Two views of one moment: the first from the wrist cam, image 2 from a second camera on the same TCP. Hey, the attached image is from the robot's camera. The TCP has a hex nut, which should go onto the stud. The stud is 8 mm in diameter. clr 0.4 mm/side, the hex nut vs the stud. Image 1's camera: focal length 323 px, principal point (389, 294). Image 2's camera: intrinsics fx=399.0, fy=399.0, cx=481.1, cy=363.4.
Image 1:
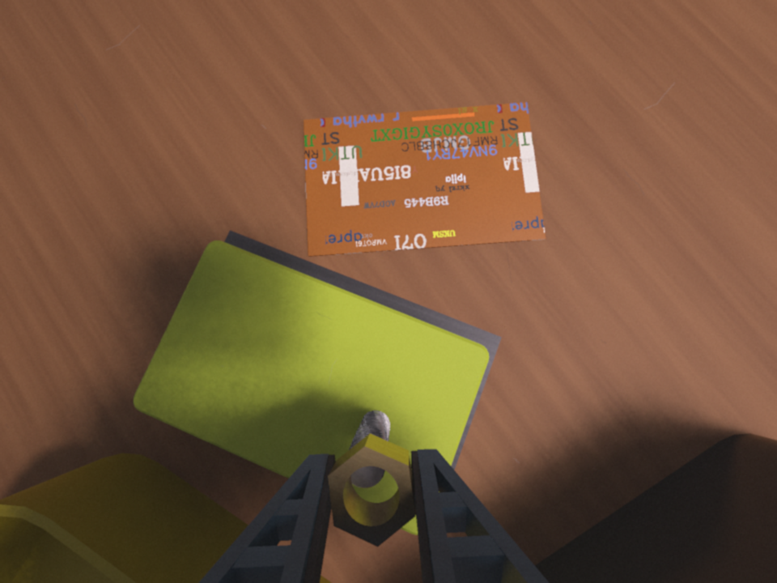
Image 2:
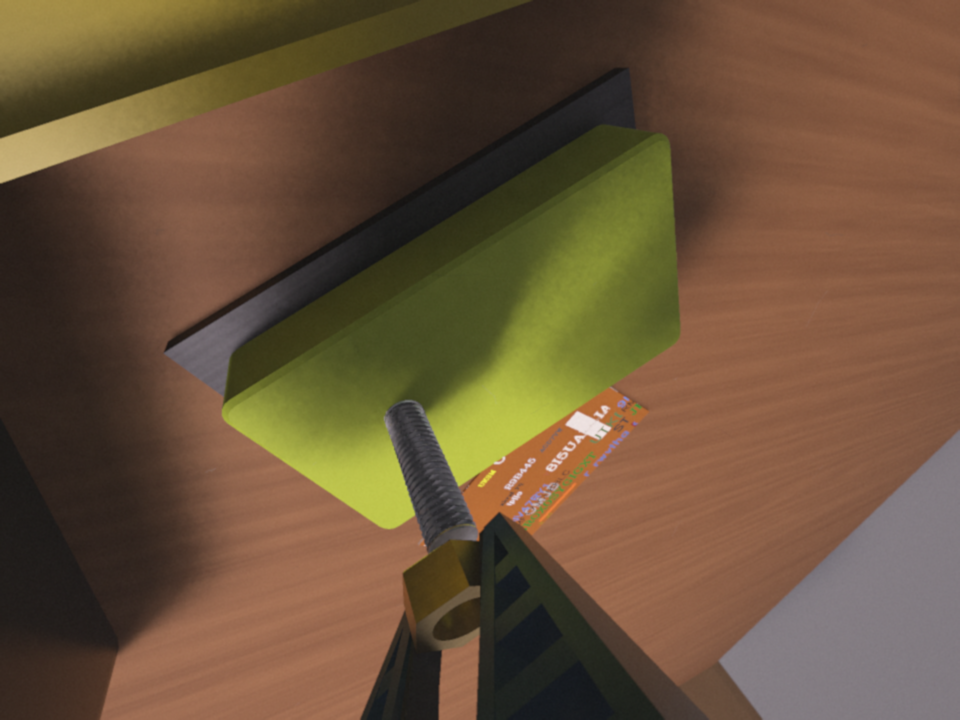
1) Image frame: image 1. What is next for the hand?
Move the hex nut 2.3 mm to the left. Then guide it straight on.
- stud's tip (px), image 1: (364, 466)
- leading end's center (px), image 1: (375, 476)
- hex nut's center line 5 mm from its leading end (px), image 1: (372, 490)
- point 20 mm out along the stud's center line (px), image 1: (348, 530)
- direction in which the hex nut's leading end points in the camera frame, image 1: [0.06, 0.11, 0.99]
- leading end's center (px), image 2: (447, 570)
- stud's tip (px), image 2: (454, 544)
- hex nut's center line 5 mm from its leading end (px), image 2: (460, 605)
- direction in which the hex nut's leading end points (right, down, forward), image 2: [-0.40, -0.51, 0.76]
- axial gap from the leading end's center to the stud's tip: 2.6 mm
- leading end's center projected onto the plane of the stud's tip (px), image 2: (441, 553)
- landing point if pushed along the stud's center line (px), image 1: (376, 470)
